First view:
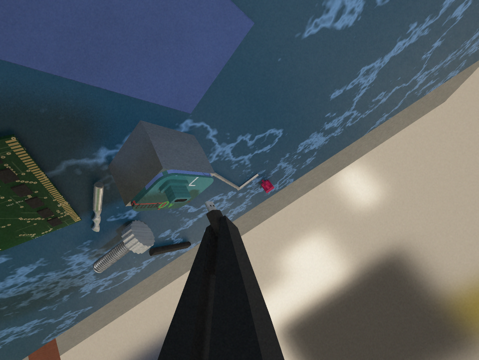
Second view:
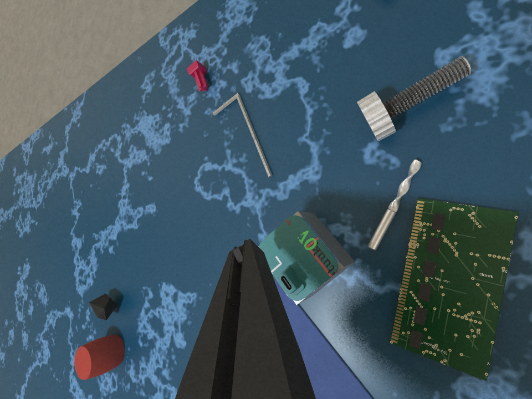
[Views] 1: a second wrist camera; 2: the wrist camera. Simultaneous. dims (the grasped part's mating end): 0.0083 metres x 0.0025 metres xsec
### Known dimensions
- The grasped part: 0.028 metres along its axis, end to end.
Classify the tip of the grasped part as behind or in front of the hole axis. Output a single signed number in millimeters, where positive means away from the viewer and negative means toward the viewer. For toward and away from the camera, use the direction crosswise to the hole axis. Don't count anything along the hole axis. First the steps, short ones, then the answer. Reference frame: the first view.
The first view: tip at [208, 202], hole at [180, 200]
The second view: tip at [262, 254], hole at [286, 282]
Let g be the gap along the axis, d the offset away from the first view's camera, and s the offset to the right in the first view
s ≈ 13.8 mm
In the first view it looks 7.8 mm out along the axis: 0.93 g + 0.36 d - 0.02 s = 7.8
In the second view it looks -19.2 mm across the axis (down is positive): -0.95 d - 0.31 s = -19.2
Solving: g = 2.6 mm, d = 15.7 mm
Answer: 15.7

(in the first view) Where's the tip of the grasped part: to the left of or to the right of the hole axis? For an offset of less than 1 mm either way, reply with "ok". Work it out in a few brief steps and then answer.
Tip at [208, 202], hole at [180, 200]
Gap along the axis ≈ 2.6 mm
Pushed straight in, it lands at [206, 198]
Its miss has a component of 24.1 px to the right
Scale that way ≈ 1.75 px/mm
Offset = 24.1 / 1.75 = 13.8 mm
Answer: Right
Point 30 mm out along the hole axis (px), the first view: [203, 250]
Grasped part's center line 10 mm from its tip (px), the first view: [215, 216]
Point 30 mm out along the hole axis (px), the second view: [262, 290]
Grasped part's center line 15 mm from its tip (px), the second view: [250, 254]
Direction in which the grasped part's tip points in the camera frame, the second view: [0.43, 0.17, 0.89]
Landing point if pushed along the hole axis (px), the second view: [264, 254]

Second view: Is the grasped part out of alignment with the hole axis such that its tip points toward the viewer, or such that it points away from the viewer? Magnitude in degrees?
0°

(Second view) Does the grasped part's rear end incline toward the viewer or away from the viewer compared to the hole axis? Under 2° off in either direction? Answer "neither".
neither

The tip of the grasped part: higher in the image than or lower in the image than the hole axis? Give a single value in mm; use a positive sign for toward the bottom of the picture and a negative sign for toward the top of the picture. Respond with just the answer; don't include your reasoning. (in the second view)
-17.8

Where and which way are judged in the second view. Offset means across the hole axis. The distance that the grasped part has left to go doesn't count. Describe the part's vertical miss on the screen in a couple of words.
Too far up
